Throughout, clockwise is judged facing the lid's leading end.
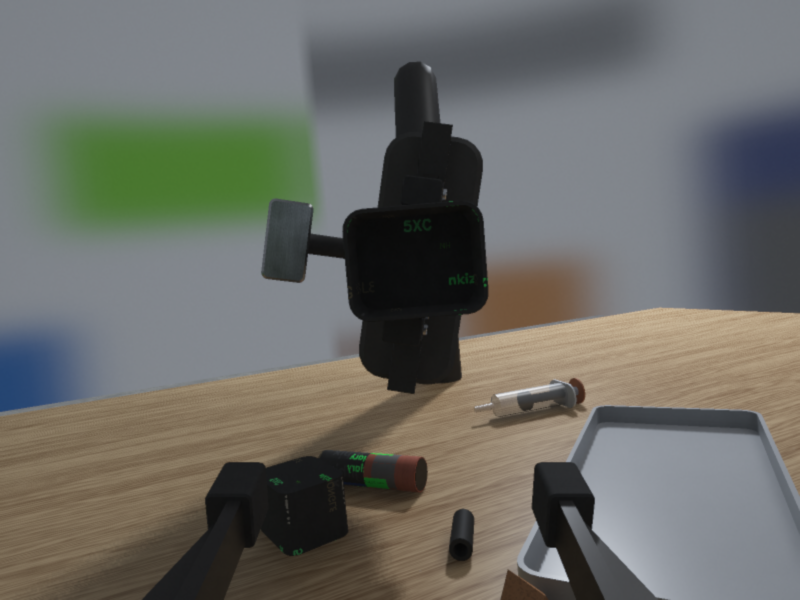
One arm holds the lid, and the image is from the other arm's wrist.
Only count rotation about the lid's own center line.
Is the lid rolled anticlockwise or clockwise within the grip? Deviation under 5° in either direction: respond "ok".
anticlockwise
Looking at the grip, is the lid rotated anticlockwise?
yes
